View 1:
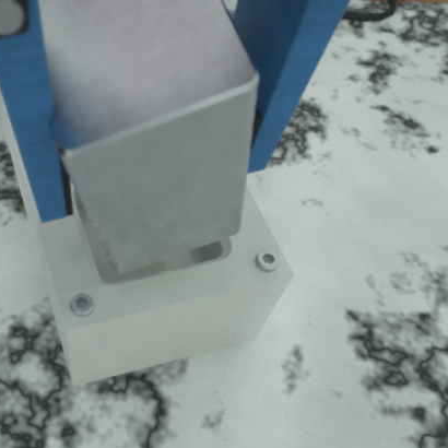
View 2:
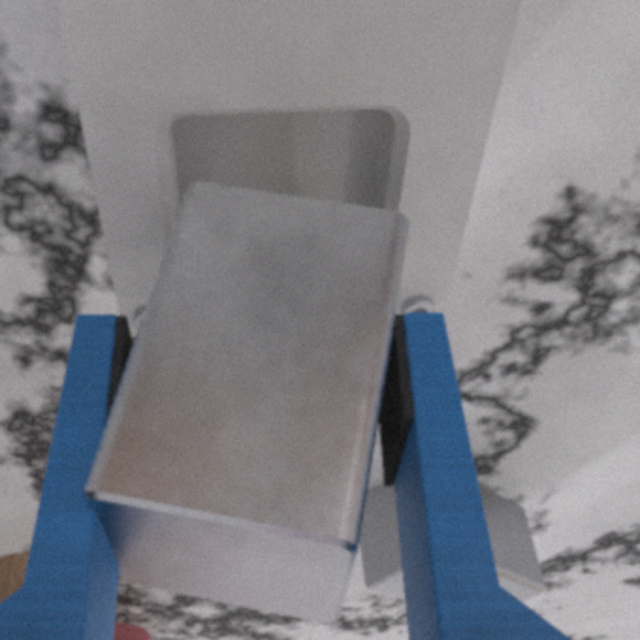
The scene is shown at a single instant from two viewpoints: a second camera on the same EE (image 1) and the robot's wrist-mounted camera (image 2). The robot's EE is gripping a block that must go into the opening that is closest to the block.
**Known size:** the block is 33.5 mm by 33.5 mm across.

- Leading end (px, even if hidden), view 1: (158, 199)
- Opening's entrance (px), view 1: (146, 215)
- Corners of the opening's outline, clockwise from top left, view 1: (69, 182), (184, 158), (228, 252), (102, 281)
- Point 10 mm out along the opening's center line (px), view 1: (149, 190)
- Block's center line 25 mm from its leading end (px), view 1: (147, 140)
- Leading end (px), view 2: (293, 266)
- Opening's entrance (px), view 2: (281, 213)
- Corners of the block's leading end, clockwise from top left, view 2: (190, 180), (407, 212), (380, 339), (204, 310)
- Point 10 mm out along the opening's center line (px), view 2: (285, 254)
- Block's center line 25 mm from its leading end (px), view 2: (262, 397)
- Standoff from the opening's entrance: 10 mm
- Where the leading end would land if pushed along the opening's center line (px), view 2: (290, 227)
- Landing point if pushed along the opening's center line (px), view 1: (154, 223)
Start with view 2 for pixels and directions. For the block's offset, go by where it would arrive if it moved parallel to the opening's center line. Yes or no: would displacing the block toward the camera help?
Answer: Yes
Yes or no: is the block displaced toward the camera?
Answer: No
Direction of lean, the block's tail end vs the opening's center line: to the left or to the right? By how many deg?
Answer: 15.1° left
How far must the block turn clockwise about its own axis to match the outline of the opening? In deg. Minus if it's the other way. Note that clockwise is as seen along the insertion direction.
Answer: -0.5
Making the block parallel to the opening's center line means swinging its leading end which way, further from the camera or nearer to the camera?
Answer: Further
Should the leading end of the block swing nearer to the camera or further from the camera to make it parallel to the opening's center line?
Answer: Further
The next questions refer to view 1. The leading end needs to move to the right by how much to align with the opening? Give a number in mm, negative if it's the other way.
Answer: -3
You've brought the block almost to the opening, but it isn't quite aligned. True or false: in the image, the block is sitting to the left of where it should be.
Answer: False
